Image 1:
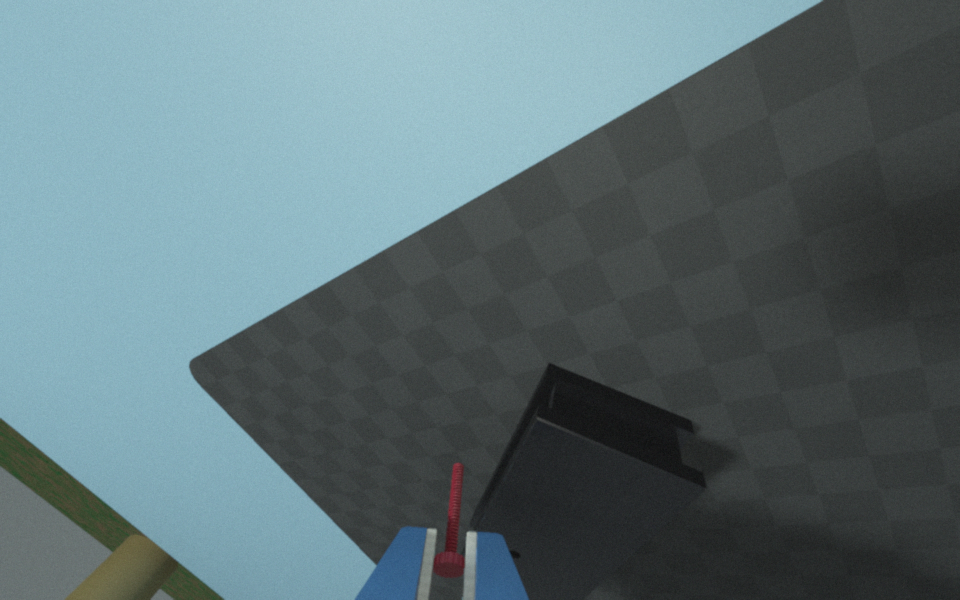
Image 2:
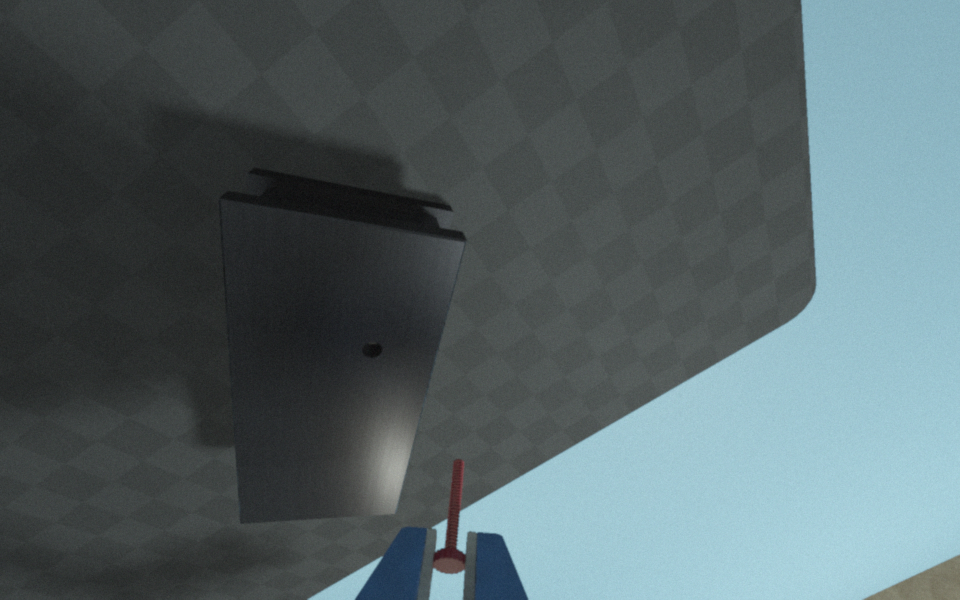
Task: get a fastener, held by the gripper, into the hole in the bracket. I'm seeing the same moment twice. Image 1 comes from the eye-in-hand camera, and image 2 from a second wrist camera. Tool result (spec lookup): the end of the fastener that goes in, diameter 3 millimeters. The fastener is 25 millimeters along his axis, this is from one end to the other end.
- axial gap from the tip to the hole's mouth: 2.2 mm
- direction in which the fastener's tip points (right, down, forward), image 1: [0.04, -0.52, 0.85]
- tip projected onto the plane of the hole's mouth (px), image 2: (457, 455)
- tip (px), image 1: (458, 466)

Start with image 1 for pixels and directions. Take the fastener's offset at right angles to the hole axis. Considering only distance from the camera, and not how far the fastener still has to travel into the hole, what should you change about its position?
Move it farther from the camera
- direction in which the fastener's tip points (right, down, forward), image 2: [0.04, -0.52, 0.85]
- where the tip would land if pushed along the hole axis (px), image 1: (461, 459)
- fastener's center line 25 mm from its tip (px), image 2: (449, 564)

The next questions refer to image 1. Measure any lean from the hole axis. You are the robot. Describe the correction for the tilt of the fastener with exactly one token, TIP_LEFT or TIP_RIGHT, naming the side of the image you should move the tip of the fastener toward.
TIP_RIGHT

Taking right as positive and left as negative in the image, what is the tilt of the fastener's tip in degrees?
-14°
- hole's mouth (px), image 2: (372, 350)
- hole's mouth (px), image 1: (514, 554)
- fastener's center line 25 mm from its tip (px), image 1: (449, 568)
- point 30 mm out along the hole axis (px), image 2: (368, 478)
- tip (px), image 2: (458, 462)
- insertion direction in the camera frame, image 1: [0.29, -0.49, 0.83]
